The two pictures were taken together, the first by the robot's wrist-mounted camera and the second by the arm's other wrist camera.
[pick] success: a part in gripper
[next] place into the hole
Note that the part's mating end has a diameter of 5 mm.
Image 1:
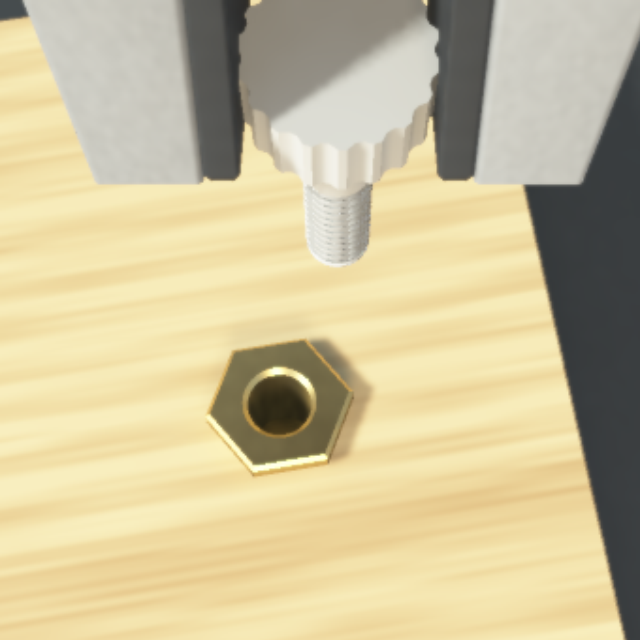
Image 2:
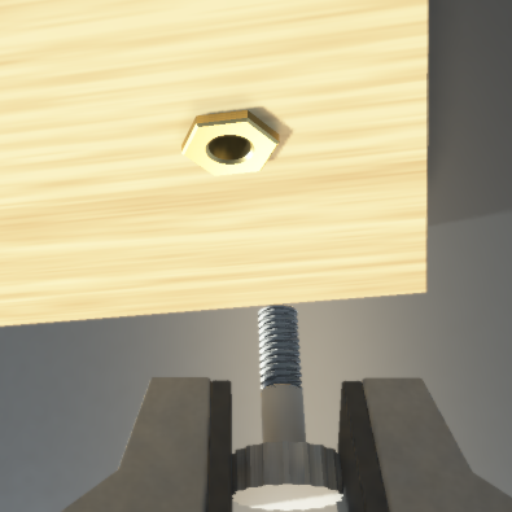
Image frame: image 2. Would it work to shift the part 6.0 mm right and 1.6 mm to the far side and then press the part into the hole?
No. That move goes the wrong way. Swing the part's rear end 2.1° to the near side, pivoting on its tip. Shift the part 6.0 mm left and 1.6 mm to the far side. Then guide it straight in.
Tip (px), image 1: [337, 238]
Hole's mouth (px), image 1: [279, 402]
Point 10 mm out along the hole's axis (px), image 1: [273, 357]
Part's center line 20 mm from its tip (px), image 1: [338, 55]
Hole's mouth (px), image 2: [229, 149]
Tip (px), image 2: [277, 311]
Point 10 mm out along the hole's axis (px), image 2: [230, 206]
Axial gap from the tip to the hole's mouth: 26.3 mm
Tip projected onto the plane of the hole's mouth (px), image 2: [269, 142]
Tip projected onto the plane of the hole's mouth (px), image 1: [338, 386]
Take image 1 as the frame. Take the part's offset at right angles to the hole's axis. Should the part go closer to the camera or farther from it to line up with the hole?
Closer
